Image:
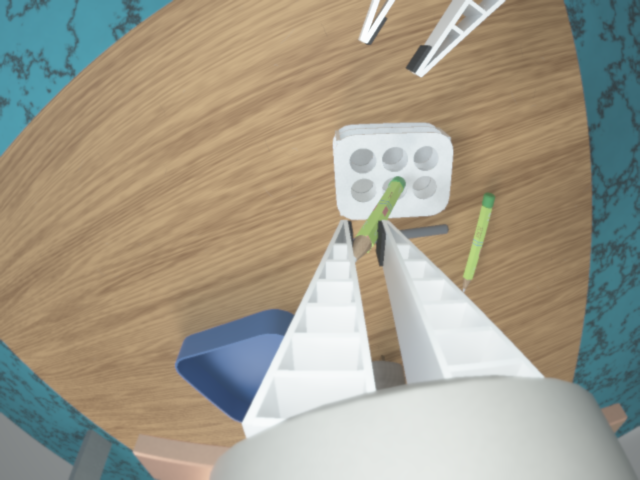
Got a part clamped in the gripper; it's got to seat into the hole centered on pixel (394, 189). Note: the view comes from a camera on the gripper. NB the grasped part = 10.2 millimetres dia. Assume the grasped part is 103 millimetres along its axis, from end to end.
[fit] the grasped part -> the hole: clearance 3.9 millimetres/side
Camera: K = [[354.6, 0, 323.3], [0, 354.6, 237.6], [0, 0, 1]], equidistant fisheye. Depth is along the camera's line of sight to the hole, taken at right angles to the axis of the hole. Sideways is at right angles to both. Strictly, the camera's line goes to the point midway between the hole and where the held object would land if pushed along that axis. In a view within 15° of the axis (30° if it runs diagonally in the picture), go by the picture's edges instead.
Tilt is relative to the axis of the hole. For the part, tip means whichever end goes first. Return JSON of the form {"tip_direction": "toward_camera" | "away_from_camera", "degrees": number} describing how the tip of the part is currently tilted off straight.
{"tip_direction": "away_from_camera", "degrees": 13}
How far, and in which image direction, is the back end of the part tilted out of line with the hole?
18° to the left
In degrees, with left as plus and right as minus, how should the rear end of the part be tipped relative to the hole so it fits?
-18°
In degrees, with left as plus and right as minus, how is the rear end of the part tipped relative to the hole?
+18°
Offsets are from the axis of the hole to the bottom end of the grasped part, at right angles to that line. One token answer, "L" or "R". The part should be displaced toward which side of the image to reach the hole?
L
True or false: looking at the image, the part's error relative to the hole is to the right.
True
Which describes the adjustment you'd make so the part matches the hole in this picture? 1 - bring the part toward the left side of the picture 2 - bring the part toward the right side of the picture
1
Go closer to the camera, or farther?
Farther.
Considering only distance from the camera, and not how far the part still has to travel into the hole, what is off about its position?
It is too close to the camera
